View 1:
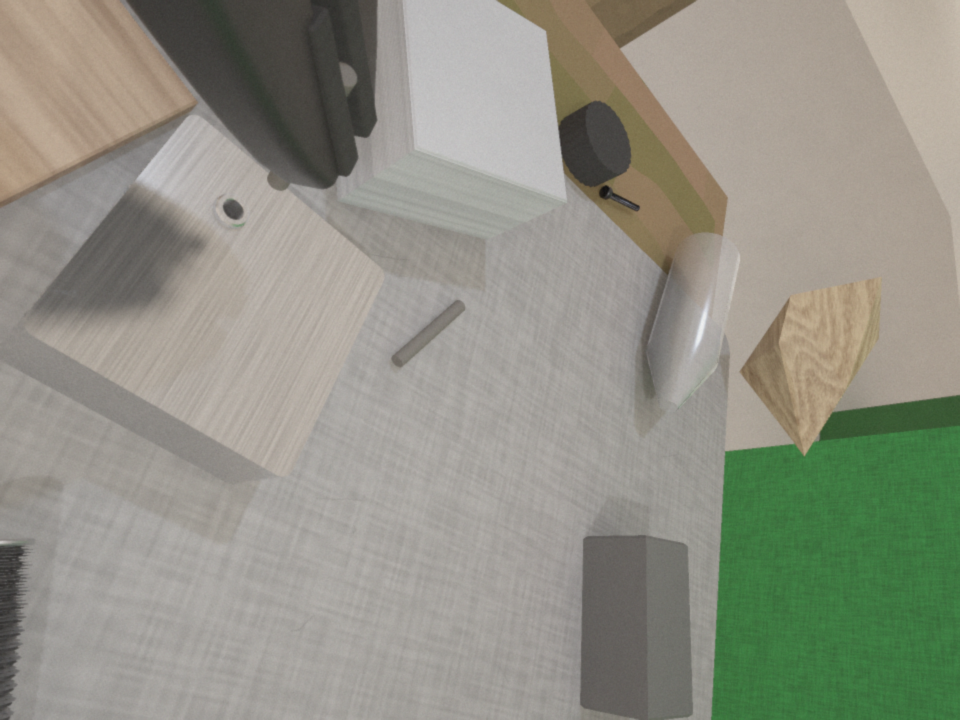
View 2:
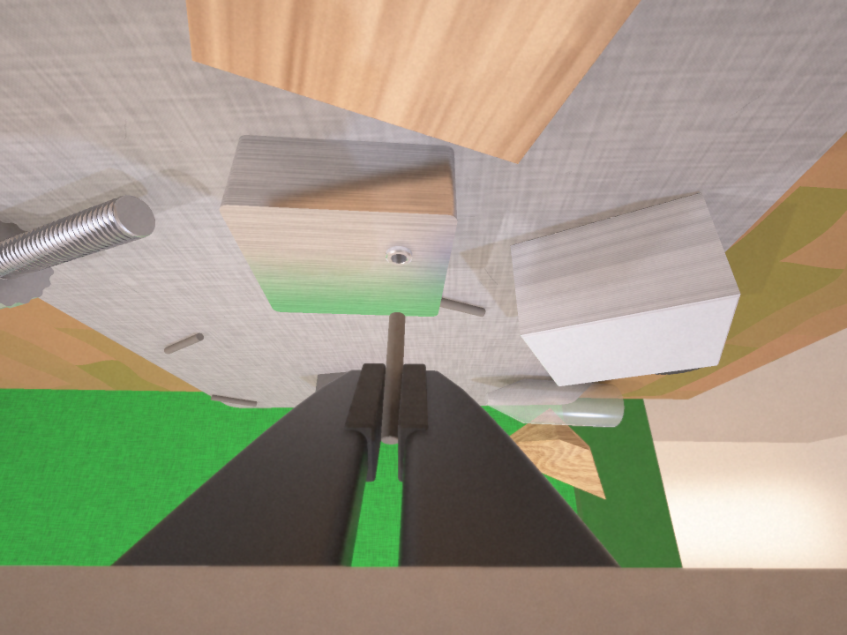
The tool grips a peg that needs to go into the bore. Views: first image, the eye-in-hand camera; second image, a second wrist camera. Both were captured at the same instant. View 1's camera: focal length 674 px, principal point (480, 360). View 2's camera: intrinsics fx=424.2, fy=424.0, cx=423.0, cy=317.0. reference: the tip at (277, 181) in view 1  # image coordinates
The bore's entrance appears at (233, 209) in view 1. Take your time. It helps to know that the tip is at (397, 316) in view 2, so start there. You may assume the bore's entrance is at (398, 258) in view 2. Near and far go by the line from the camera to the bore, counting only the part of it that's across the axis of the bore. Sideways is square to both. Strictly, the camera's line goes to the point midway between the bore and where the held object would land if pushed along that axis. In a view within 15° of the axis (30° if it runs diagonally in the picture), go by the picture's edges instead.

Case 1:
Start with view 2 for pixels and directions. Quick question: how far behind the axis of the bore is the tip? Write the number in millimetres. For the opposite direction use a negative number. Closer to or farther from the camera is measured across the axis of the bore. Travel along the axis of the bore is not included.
1.1
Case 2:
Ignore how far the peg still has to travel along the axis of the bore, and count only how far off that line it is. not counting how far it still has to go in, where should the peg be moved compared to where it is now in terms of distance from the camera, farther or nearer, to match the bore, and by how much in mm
nearer, 1.1 mm
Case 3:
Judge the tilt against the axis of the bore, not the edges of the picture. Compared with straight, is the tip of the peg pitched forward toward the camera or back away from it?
The tip is pitched back away from the camera.
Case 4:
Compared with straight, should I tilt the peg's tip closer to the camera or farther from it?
Closer to the camera.
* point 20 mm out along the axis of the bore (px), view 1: (280, 171)
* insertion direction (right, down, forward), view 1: [-0.69, 0.20, 0.70]
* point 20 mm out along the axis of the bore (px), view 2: (396, 325)
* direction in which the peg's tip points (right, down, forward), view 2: [0.00, -0.79, 0.61]
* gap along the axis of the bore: 17.0 mm
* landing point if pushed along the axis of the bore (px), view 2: (399, 261)
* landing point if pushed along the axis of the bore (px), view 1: (238, 212)
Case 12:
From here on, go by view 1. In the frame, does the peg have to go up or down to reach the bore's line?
It has to go up in the frame.
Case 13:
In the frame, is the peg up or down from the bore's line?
It's down from the line in the frame.
